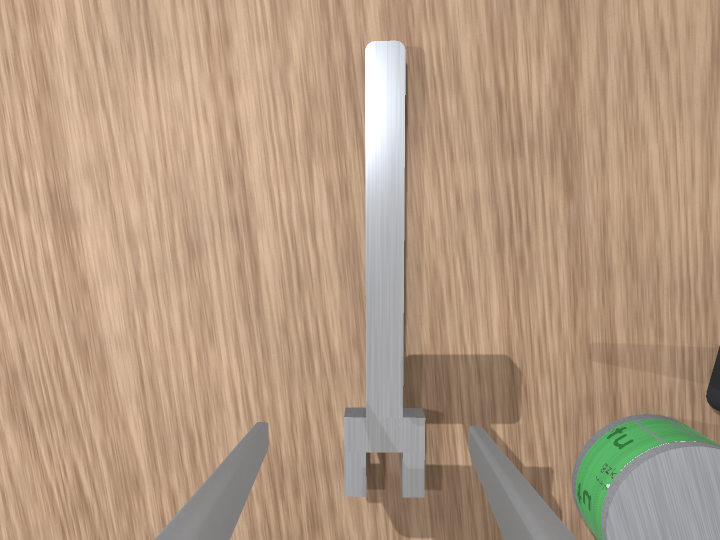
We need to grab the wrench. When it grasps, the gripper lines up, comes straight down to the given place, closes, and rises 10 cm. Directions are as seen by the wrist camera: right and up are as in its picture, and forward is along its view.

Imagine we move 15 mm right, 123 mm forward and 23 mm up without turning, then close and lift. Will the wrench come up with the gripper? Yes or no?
Yes
